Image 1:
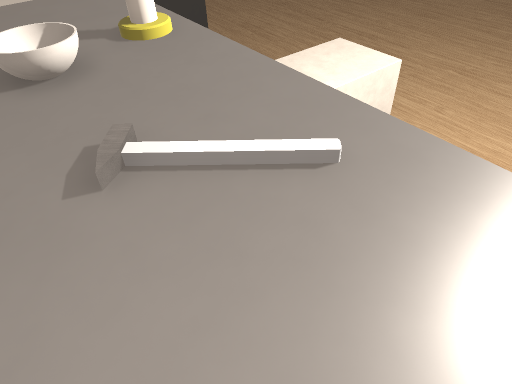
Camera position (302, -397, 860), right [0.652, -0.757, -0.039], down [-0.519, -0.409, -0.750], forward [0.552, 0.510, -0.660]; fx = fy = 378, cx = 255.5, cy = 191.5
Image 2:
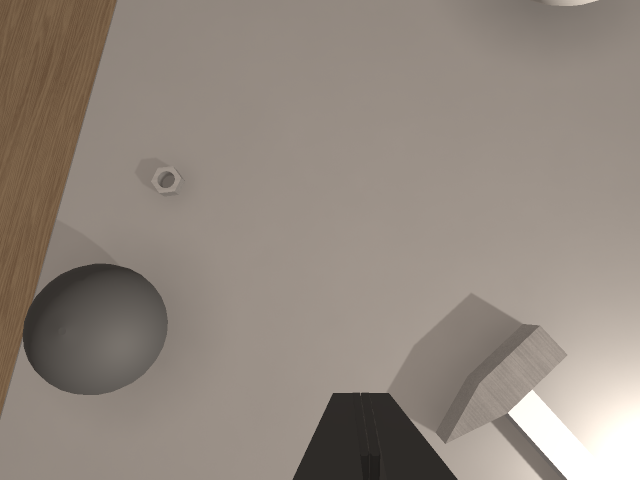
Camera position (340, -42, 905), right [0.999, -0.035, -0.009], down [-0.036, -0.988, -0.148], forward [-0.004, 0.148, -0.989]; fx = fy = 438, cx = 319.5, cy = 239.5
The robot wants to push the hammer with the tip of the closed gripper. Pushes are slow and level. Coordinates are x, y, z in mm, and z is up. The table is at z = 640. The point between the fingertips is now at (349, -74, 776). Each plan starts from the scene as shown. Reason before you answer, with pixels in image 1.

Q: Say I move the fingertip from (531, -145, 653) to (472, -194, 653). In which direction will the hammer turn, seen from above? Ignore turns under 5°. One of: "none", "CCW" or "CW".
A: Center of mass: (132, 150)
Path: (223, 127) to (216, 173)
Looking along the push, its line passes 88 mm left of the center of mass.
Pushing on the left turns it clockwise.
Answer: CW

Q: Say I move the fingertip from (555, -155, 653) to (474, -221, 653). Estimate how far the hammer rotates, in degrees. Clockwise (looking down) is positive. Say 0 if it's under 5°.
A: Center of mass: (132, 150)
Path: (246, 120) to (240, 184)
Looking along the push, its line passes 111 mm left of the center of mass.
Pushing on the left turns it clockwise.
Answer: 32

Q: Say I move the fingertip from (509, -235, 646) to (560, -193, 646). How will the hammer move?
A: Center of mass: (132, 150)
Path: (279, 176) to (277, 136)
Looking along the push, its line passes 143 mm right of the center of mass.
Pushing on the right turns it counterclockwise.
Answer: It slides, and turns counterclockwise by about 20° (seen from above).
